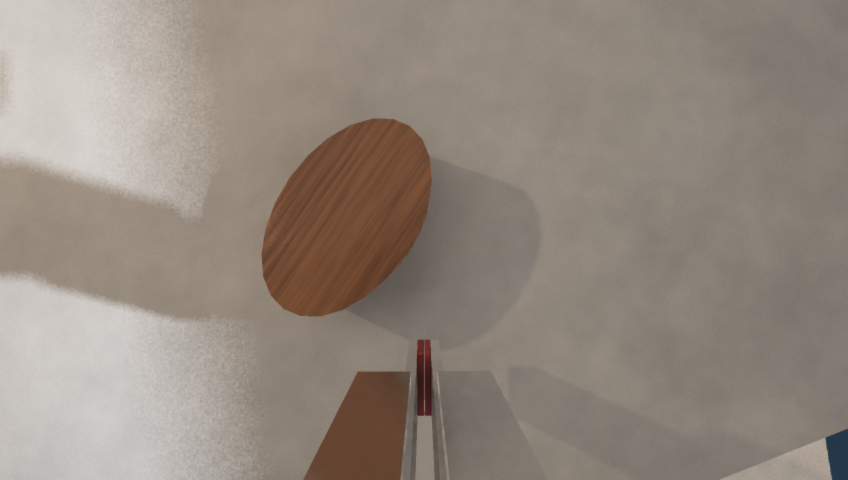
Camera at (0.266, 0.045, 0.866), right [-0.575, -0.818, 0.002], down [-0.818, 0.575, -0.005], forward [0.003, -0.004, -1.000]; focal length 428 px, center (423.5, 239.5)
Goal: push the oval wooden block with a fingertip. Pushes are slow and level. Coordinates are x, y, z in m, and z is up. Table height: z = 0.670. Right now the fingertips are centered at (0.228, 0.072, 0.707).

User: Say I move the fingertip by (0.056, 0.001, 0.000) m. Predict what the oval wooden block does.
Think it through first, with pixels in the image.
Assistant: The push goes from (424, 367) to (335, 246).
In the image, it goes mostly up.
The center of mass is at (355, 220). Projected to the push's height, it's at (349, 218).
The push's line passes left of the center of mass.
Pushing up, left of the center of mass, turns it clockwise.
Answer: It slides, and turns clockwise by about 25° (seen from above).
